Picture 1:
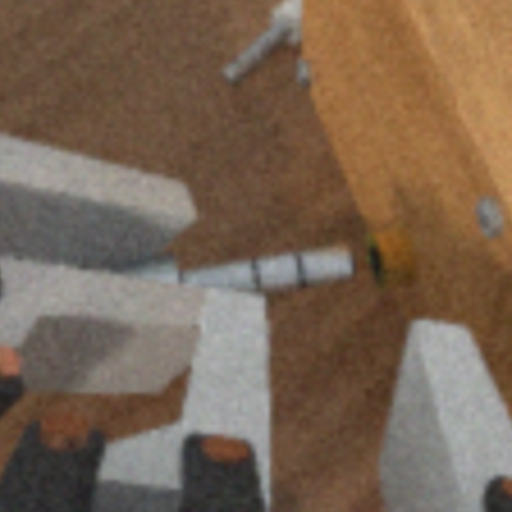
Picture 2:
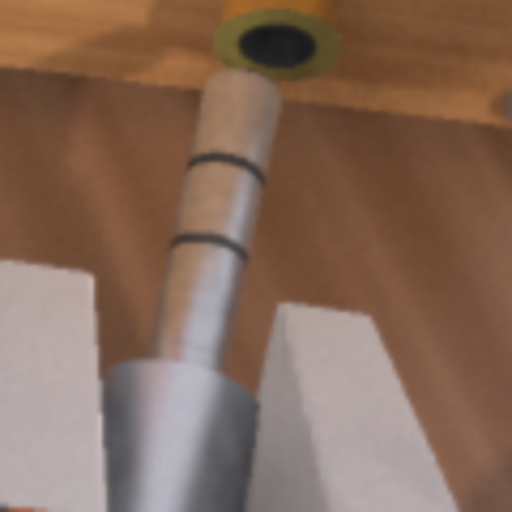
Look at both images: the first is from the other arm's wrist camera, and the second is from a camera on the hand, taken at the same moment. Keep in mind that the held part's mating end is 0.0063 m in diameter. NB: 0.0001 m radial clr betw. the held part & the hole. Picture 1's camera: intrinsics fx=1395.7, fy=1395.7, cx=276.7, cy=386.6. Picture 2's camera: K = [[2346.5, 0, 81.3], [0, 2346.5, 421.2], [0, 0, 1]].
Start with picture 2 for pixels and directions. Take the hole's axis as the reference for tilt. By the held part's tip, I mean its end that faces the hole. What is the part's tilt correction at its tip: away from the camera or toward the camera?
The tip needs 1.6° toward the camera.
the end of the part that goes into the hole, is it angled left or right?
right
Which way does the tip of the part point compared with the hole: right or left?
Right
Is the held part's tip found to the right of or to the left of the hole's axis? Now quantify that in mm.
2 mm left
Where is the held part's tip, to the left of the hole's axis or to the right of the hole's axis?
left
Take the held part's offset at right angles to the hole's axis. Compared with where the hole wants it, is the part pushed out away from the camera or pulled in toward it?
Pushed out
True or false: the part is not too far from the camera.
False
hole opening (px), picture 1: [375, 263]
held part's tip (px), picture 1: [353, 261]
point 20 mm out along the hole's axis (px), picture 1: [262, 293]
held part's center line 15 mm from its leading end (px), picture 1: [266, 276]
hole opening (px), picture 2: [277, 45]
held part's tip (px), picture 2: [244, 83]
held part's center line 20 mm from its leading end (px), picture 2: [201, 290]
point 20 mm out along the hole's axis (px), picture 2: [262, 258]
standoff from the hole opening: 3 mm
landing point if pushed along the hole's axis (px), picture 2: [247, 52]
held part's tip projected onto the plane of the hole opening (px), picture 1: [370, 257]
